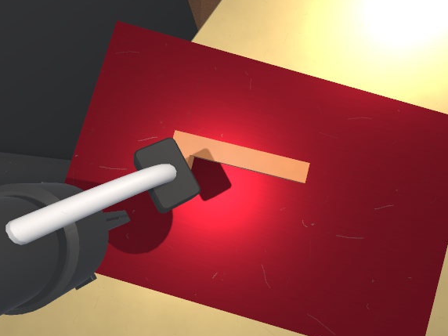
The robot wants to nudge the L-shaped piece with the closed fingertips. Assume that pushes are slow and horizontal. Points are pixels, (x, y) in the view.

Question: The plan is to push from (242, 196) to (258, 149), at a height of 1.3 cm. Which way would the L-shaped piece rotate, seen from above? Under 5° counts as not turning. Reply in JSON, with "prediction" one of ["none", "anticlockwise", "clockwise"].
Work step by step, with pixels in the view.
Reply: In the view, it goes mostly up.
The center of mass is at (223, 162).
The push's line passes right of the center of mass.
Pushing up, right of the center of mass, turns it counterclockwise.
Answer: {"prediction": "anticlockwise"}
